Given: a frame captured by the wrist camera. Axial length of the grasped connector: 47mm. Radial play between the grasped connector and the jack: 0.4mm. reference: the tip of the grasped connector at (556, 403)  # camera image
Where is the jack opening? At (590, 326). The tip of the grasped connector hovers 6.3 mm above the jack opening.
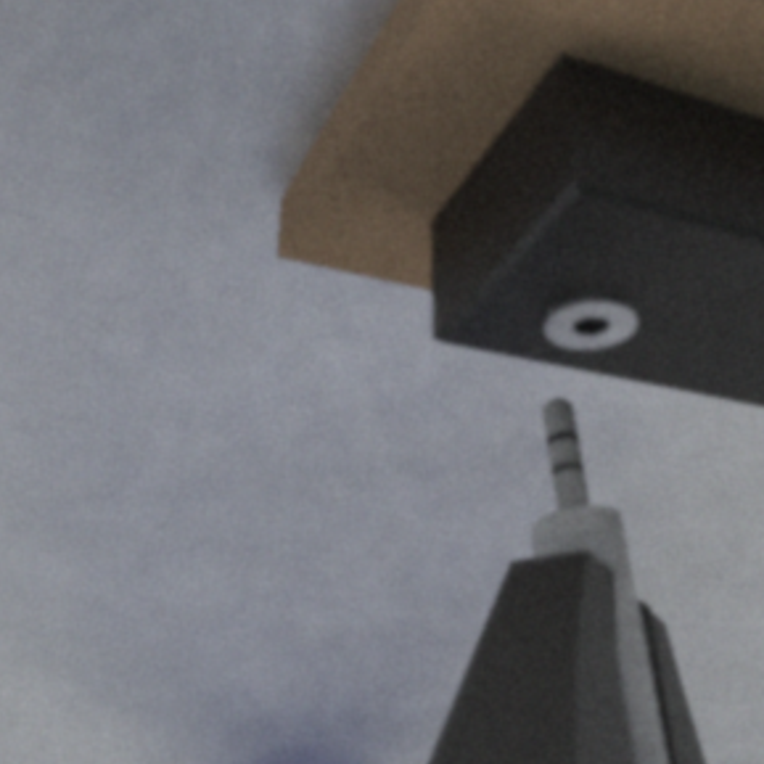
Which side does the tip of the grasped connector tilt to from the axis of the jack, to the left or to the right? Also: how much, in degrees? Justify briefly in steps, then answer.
Tip at (556, 403)
10 mm back along its center line: (570, 487)
If it were straight, that would be at (563, 488)
The difference has a component of 6.8 px to the right
At about 9.44 px/mm, that's 6.8 / 9.44 = 0.7 mm
Its tail end leans asin(0.7 / 10) = 4° that way, so its tip points to the left
=> left, 4°

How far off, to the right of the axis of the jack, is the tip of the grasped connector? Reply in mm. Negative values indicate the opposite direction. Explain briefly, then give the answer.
Tip at (556, 403), jack at (590, 326)
Gap along the axis ≈ 6.3 mm
Pushed straight in, it lands at (552, 353)
Its miss has a component of 40.7 px to the left
Scale that way ≈ 8.99 px/mm
Offset = 40.7 / 8.99 = 4.5 mm
=> -4.5

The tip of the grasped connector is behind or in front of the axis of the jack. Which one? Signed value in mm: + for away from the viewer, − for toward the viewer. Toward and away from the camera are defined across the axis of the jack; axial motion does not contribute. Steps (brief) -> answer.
Tip at (556, 403), jack at (590, 326)
Gap along the axis ≈ 6.3 mm
Pushed straight in, it lands at (552, 353)
Its miss has a component of 23.5 px away from the viewer
Scale that way ≈ 4.4 px/mm
Offset = 23.5 / 4.4 = 5.3 mm
=> 5.3
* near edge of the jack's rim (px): (590, 316)
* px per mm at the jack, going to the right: 9.1
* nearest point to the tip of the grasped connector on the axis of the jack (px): (596, 377)
